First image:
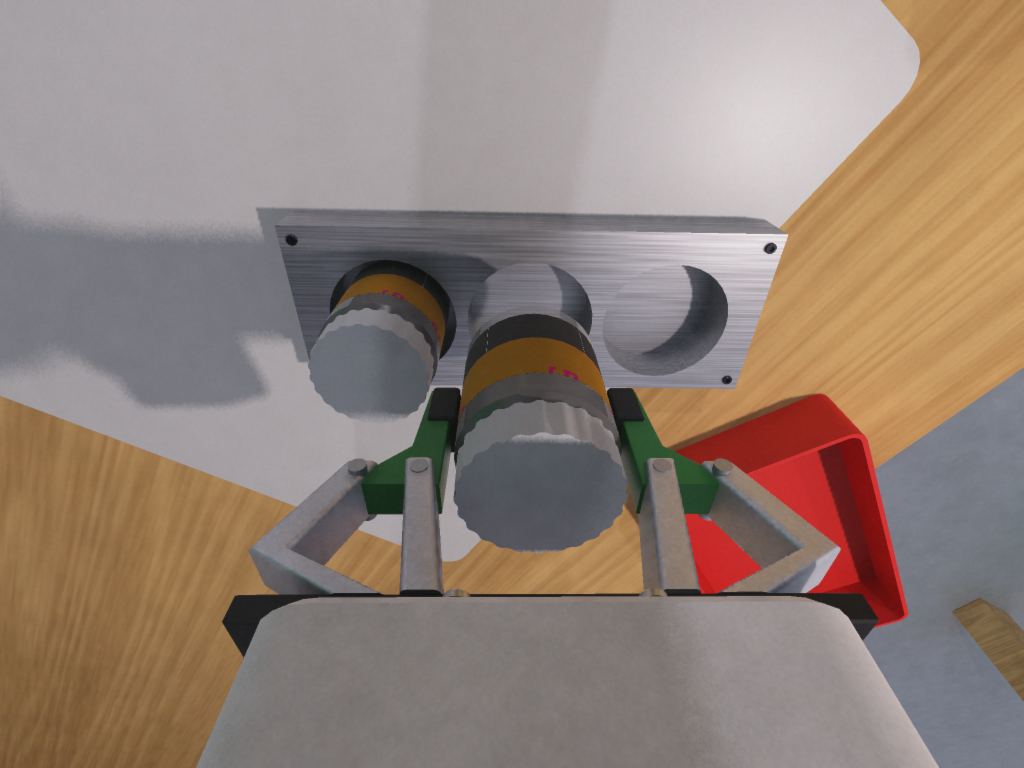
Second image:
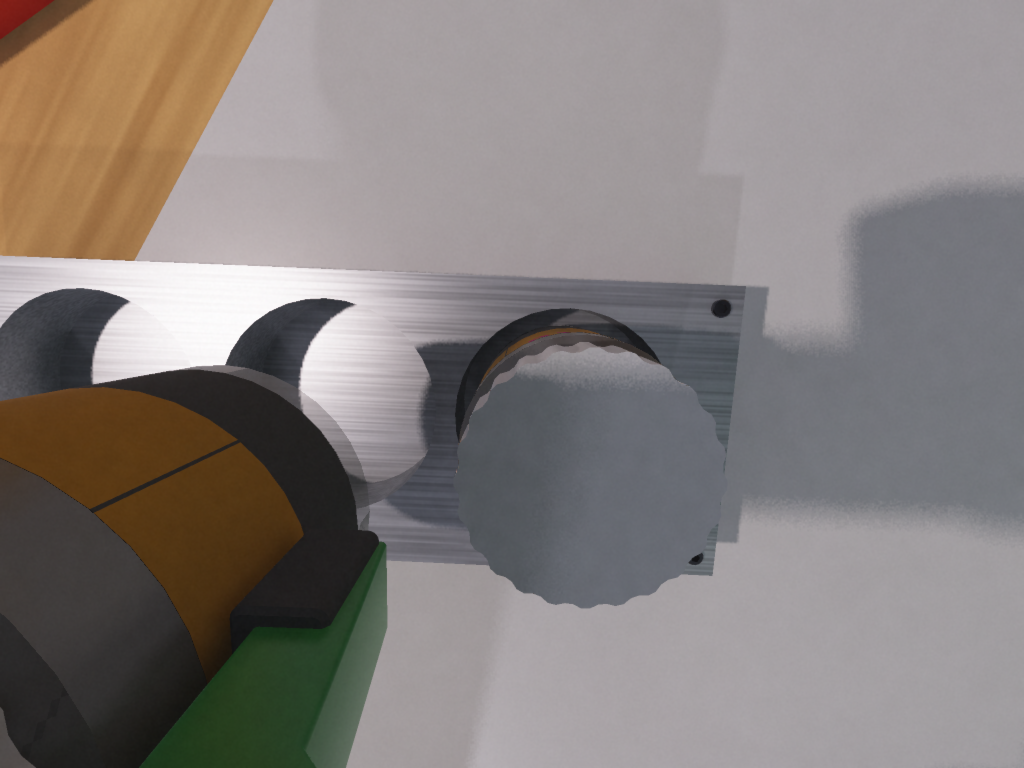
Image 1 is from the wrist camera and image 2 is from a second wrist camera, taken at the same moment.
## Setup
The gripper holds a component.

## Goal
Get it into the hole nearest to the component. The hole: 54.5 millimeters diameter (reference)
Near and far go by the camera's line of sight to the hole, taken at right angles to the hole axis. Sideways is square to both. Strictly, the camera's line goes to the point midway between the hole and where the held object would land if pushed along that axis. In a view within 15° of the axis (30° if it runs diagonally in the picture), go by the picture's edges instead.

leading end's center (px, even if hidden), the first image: (530, 361)
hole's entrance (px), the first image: (529, 322)
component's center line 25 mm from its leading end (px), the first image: (533, 403)
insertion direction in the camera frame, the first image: [-0.01, -0.57, 0.82]
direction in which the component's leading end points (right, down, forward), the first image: [-0.01, -0.57, 0.82]
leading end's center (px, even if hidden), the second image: (237, 499)
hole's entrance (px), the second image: (327, 408)
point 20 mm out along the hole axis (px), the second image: (289, 428)
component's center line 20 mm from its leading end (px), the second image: (143, 562)
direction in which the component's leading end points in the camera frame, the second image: [0.02, -0.16, 0.99]
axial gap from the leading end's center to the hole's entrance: 42.3 mm
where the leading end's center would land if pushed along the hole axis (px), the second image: (335, 433)
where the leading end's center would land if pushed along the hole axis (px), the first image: (526, 309)

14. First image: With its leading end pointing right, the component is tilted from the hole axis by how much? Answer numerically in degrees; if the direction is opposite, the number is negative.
0.0

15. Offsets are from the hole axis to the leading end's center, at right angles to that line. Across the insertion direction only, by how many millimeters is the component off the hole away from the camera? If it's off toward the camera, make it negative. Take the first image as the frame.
-6.4 mm

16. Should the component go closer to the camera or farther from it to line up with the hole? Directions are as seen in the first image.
Farther

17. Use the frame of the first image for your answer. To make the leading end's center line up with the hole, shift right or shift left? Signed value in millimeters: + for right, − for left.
1.1

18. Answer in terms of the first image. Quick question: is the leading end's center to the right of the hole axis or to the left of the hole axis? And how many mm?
1.1 mm left
